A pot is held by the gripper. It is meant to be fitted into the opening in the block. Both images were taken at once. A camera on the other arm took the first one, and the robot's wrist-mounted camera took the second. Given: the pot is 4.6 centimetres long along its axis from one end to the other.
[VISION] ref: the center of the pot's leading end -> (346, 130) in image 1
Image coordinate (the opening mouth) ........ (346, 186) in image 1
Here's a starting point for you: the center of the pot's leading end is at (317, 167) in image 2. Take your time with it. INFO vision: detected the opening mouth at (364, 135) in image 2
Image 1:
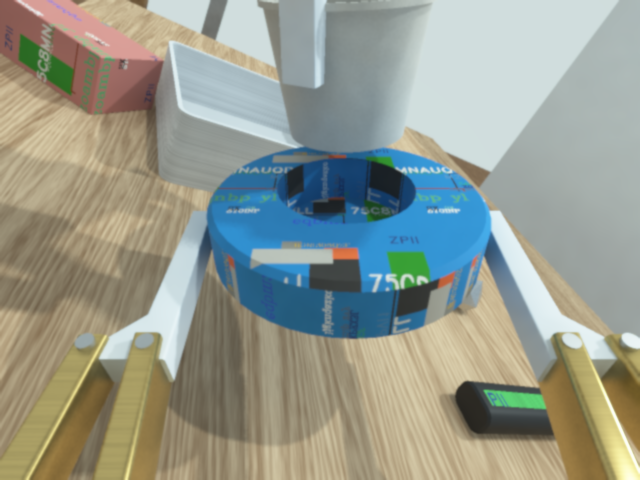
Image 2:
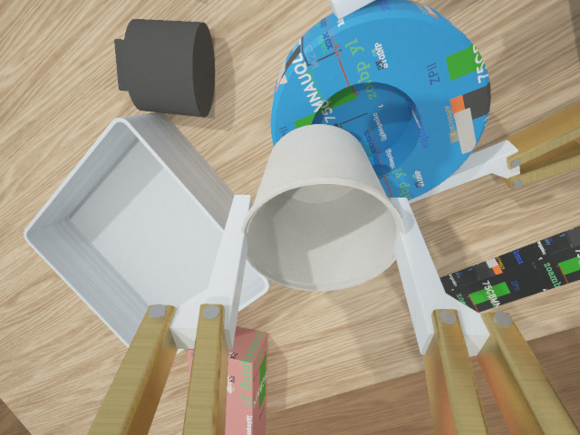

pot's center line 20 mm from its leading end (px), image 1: (346, 77)
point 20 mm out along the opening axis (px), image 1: (348, 133)
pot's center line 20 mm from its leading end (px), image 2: (318, 196)
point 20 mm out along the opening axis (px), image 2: (370, 160)
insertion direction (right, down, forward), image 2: [0.02, -0.68, 0.74]
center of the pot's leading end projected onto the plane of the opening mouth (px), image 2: (316, 152)
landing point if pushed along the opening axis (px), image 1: (345, 159)
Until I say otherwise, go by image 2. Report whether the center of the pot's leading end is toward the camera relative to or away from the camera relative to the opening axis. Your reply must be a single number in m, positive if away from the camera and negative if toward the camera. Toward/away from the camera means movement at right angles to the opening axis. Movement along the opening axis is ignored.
0.0046
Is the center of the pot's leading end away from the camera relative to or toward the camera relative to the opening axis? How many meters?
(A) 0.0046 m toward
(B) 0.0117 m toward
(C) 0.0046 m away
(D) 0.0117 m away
C
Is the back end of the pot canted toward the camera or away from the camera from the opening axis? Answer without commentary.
away
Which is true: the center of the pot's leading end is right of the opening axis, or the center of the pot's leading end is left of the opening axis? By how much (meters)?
left, 0.0229 m
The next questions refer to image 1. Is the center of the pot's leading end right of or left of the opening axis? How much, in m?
left, 0.0005 m
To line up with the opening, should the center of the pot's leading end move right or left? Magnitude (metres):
right, 0.0005 m
